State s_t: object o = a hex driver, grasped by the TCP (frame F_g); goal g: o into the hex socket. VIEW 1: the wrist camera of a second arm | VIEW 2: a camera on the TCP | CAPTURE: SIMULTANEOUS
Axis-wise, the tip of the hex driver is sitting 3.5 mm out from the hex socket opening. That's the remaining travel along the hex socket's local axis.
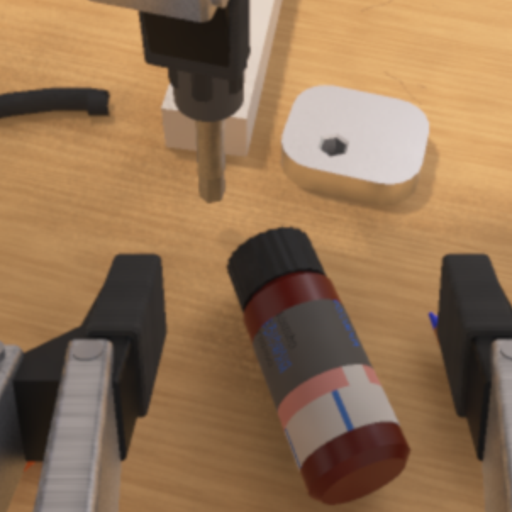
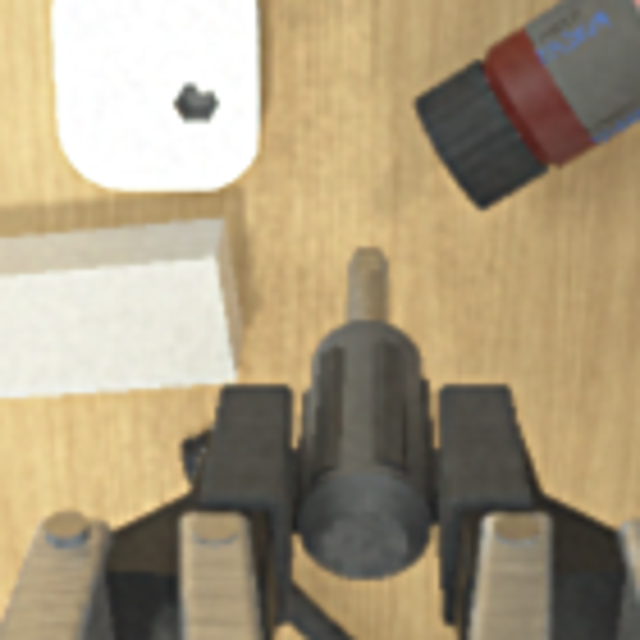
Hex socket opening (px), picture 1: (333, 144)
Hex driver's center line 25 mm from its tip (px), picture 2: (367, 334)
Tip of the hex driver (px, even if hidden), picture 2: (368, 261)
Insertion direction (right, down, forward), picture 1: [-0.04, 0.67, 0.74]
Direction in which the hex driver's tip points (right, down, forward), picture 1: [-0.06, 0.68, 0.74]
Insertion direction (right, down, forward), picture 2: [0.00, -0.39, 0.92]
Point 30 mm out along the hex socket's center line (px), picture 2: (170, 177)
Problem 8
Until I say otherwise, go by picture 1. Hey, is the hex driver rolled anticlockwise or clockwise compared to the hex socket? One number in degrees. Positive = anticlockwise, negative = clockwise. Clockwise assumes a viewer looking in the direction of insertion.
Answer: +1
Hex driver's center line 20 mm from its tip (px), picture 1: (210, 141)
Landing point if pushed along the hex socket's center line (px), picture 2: (368, 252)
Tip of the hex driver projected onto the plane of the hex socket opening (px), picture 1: (212, 203)
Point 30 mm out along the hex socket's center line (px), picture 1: (341, 64)
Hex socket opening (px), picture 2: (196, 104)
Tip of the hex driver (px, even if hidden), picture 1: (212, 194)
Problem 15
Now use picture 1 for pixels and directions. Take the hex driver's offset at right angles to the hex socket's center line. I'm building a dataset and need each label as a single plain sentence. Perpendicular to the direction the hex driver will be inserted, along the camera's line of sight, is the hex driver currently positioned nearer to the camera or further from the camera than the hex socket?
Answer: It is positioned nearer to the camera.
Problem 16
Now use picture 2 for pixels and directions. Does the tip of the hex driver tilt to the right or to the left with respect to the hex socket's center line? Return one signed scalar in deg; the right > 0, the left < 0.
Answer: +1
